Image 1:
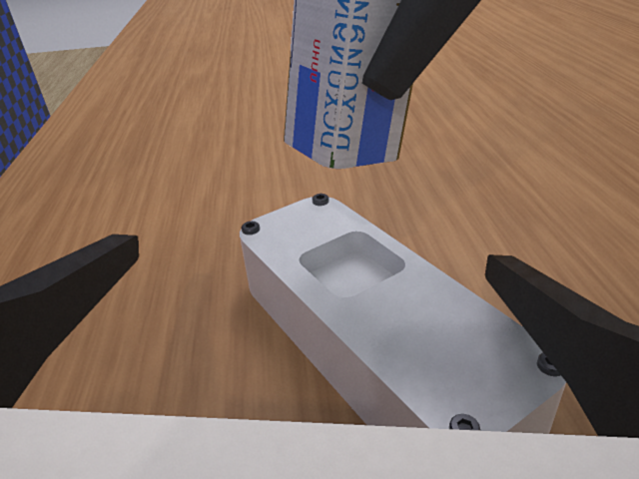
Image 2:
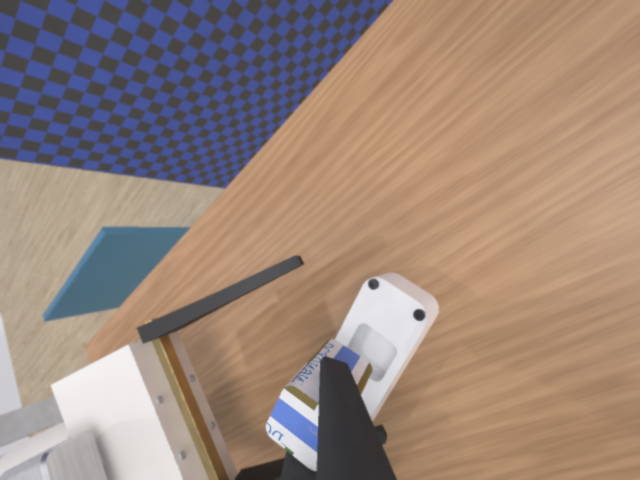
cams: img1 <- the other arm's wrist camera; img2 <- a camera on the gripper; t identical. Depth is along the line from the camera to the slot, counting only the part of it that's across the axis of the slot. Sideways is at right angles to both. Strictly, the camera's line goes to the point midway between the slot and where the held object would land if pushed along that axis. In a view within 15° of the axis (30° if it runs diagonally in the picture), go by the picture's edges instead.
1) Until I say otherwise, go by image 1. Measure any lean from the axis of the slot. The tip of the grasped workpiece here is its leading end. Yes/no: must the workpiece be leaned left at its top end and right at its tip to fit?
yes
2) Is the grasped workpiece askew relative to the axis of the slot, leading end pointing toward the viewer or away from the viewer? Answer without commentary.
Toward
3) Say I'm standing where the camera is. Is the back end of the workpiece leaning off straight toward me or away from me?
Away
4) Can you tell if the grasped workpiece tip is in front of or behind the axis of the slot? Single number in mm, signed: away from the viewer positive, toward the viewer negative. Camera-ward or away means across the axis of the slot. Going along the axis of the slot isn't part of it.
2.8
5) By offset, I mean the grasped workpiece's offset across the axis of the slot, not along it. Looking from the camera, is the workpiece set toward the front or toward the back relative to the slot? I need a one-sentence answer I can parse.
It is set toward the back.
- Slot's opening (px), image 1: (351, 261)
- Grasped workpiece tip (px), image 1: (340, 149)
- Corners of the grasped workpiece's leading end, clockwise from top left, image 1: (277, 138), (349, 131), (405, 159), (329, 171)
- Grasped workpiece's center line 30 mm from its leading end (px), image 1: (355, 34)
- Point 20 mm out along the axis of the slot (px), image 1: (349, 208)
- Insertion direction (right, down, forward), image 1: [0.06, 0.81, 0.58]
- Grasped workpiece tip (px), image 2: (340, 371)
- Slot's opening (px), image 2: (369, 352)
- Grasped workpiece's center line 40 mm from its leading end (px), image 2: (306, 423)
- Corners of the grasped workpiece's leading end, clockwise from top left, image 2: (328, 335), (375, 365), (352, 406), (308, 375)
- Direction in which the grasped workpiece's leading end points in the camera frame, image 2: [0.38, -0.12, 0.92]
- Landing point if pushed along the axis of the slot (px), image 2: (372, 347)
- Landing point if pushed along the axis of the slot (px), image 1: (345, 256)
